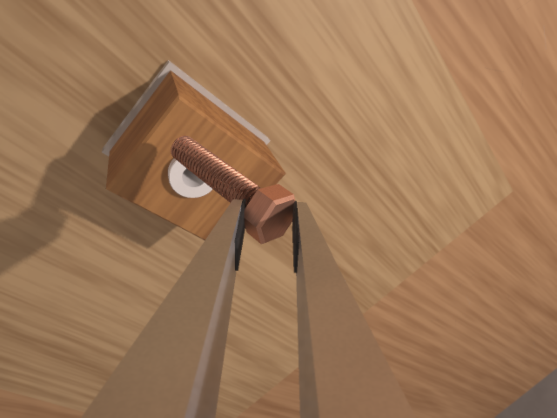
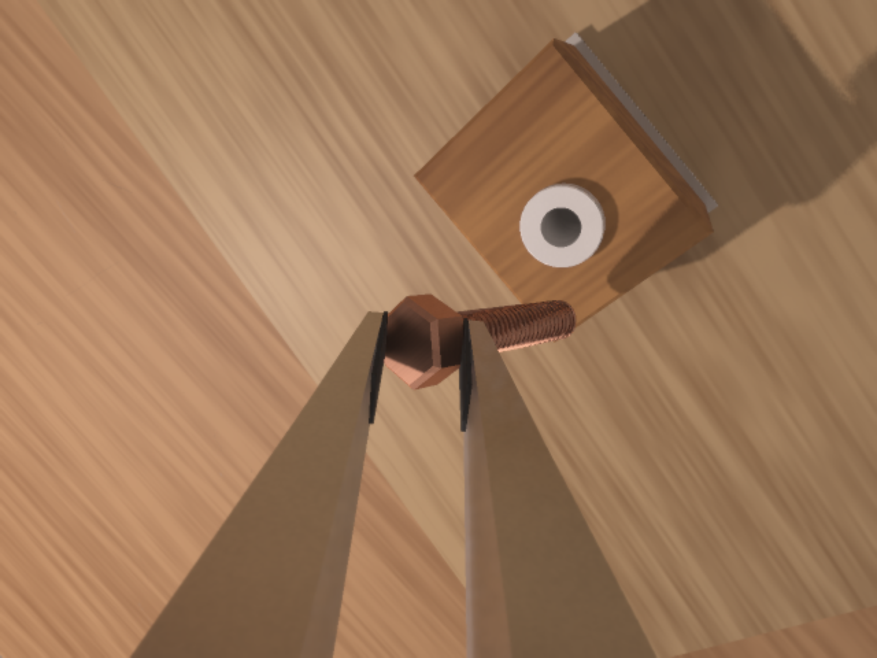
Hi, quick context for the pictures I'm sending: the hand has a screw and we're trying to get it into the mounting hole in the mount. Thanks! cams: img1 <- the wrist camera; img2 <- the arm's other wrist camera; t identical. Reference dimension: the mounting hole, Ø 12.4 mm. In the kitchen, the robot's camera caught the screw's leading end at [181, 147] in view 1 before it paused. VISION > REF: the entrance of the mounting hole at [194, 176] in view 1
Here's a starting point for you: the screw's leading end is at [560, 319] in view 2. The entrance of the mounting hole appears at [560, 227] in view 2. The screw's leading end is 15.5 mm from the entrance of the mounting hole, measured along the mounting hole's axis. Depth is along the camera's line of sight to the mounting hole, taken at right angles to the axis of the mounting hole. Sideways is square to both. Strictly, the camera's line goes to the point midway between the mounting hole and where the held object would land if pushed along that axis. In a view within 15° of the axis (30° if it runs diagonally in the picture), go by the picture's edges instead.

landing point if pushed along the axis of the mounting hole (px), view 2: [567, 303]
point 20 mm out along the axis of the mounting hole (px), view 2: [550, 242]
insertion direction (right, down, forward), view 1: [-0.29, -0.51, 0.81]
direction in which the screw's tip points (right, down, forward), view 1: [-0.69, -0.50, 0.53]
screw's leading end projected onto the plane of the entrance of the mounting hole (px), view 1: [178, 133]

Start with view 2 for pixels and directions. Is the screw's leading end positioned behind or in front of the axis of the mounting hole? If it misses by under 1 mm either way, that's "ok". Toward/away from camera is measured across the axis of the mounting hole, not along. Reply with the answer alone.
behind

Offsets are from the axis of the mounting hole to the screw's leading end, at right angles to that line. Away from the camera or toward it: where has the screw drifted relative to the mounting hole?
Away from it
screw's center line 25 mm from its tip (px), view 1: [216, 173]
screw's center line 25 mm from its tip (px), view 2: [507, 327]

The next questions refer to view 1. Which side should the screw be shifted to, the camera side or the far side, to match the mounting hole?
The far side, 24.1 mm.
